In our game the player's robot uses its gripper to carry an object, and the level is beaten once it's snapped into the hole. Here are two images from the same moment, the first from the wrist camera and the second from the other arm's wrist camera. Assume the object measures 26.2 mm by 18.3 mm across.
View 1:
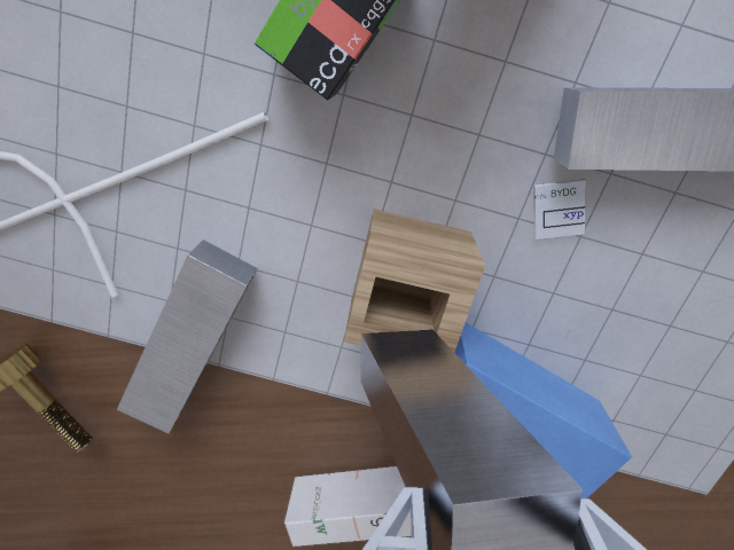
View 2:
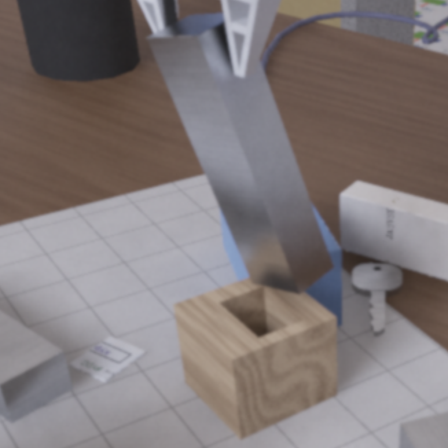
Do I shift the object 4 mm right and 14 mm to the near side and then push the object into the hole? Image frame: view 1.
Not yet. Tilt the object's back end 15° left and 9° to the far side, pivoting on its tip. Twist it 12° clockwise, as seen from its back end. Then make that move, and slide it straight in.

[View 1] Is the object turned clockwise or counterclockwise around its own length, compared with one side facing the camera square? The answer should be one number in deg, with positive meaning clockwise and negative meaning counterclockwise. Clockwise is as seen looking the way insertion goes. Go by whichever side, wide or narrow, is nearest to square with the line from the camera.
32

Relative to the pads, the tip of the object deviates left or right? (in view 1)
Left
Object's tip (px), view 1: (396, 355)
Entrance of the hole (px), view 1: (405, 308)
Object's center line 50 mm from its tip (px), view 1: (444, 428)
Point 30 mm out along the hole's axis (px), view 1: (407, 353)
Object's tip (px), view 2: (292, 275)
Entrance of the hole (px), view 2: (261, 311)
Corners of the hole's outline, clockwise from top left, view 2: (218, 302), (264, 285), (305, 319), (258, 338)
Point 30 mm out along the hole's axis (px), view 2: (255, 237)
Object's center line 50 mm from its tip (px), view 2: (242, 147)
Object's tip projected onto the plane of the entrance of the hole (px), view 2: (293, 298)
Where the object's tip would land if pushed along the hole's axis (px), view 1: (396, 341)

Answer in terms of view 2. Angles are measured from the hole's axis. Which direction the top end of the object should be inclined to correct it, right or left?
It should be inclined to the right.

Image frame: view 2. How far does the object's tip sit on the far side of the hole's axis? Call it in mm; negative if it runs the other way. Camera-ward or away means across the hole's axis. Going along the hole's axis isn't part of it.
7
